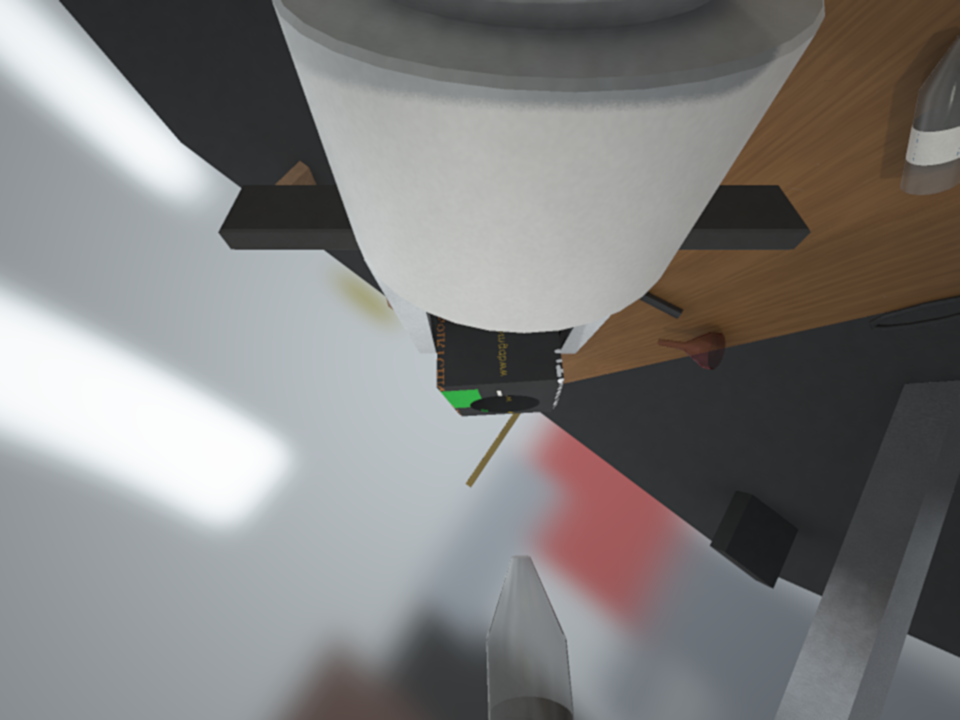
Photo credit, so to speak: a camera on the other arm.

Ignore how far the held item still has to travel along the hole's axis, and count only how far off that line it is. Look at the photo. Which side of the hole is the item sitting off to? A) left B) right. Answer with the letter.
B
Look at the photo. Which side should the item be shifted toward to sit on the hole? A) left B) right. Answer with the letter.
A
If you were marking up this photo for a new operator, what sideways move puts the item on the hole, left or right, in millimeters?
Left, 2.3 mm
